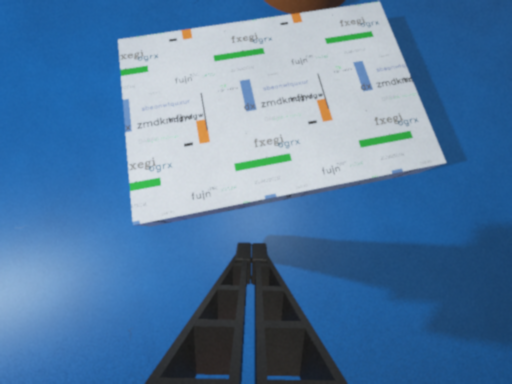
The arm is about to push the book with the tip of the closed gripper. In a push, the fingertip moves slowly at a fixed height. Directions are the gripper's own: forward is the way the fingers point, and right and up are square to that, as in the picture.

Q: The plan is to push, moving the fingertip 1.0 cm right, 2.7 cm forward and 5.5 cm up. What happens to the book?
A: It slides along with almost no turn.
